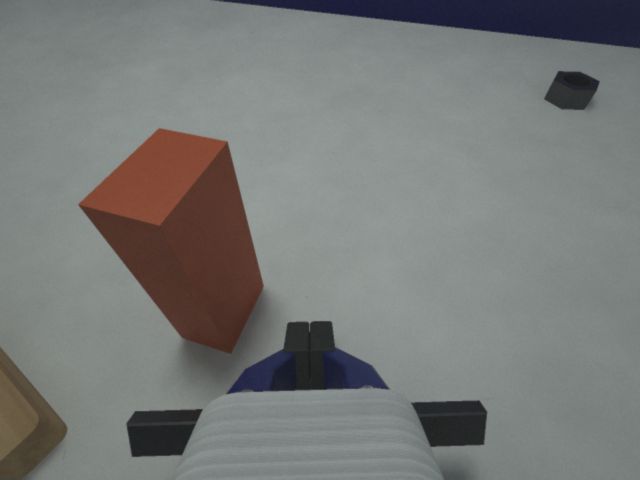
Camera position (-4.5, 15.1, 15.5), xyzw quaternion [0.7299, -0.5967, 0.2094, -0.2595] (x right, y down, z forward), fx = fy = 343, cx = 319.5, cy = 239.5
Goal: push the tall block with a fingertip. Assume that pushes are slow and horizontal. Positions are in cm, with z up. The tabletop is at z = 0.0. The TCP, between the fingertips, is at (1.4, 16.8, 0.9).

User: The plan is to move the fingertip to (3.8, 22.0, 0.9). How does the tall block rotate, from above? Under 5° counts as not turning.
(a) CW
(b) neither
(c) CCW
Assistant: c

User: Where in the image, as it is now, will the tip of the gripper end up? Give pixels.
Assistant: (221, 275)

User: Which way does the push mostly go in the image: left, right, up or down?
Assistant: left

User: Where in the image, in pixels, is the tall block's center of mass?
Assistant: (200, 258)
